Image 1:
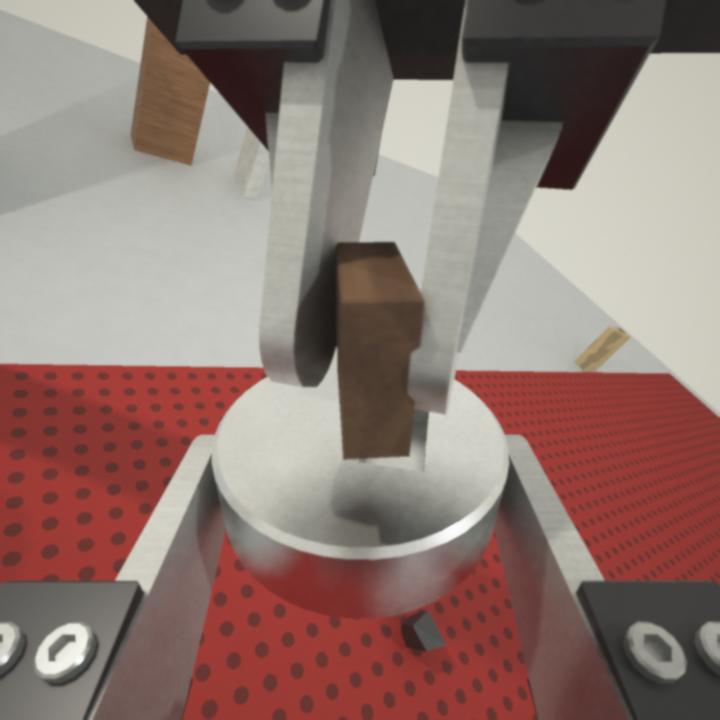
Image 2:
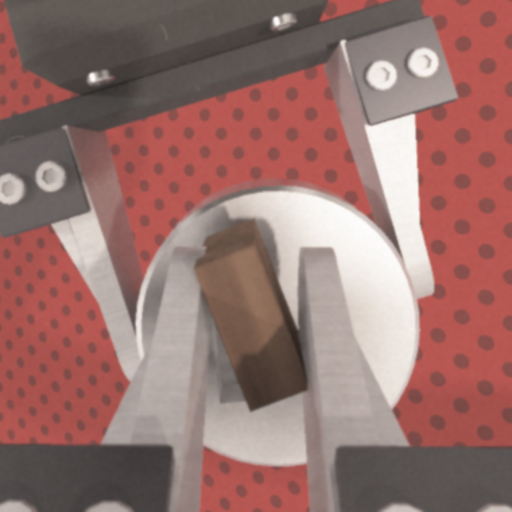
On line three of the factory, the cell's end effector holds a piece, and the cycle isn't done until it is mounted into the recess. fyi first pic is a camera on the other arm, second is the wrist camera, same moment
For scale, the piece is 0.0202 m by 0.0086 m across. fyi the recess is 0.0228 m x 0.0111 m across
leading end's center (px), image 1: [368, 411]
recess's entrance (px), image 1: [398, 424]
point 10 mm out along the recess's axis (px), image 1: [401, 380]
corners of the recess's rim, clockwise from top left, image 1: [378, 387], [431, 393], [423, 471], [358, 462]
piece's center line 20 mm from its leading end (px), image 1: [372, 282]
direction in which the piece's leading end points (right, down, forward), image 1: [-0.01, 0.85, 0.52]
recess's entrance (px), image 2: [242, 342]
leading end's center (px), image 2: [252, 283]
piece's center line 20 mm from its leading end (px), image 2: [252, 324]
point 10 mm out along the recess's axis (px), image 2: [241, 363]
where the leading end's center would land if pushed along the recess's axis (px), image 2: [252, 263]
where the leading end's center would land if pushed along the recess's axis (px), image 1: [366, 478]
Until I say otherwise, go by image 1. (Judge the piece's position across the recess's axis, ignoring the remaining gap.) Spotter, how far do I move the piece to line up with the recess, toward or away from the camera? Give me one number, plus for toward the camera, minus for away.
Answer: -14 mm
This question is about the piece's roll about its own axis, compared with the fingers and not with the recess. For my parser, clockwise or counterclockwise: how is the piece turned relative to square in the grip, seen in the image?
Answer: counterclockwise
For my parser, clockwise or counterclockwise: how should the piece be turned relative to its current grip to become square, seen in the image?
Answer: clockwise
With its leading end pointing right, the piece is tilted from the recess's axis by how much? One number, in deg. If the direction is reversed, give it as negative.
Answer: 0
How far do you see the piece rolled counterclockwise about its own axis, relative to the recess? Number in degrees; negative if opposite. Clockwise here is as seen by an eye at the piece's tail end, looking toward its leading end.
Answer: 15
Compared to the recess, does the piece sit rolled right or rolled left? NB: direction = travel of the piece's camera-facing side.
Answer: right
